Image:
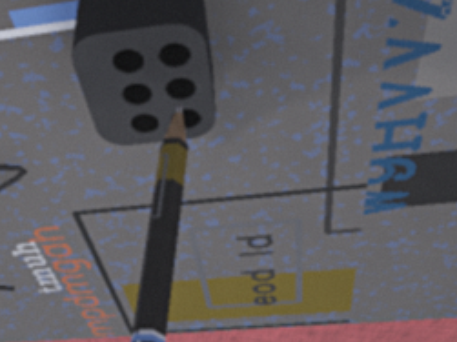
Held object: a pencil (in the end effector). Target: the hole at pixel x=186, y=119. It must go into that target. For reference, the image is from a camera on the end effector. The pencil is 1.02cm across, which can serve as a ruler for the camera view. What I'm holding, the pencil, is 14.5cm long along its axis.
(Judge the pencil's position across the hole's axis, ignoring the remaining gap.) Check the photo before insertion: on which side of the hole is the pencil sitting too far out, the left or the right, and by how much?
The left, 2.3 mm
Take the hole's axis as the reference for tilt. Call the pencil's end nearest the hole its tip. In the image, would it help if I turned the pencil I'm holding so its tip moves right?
No
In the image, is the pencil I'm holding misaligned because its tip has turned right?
Yes
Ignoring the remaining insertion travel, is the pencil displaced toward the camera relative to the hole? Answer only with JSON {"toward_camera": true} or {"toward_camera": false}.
{"toward_camera": true}
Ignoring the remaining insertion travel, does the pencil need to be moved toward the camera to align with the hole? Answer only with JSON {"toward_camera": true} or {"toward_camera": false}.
{"toward_camera": false}
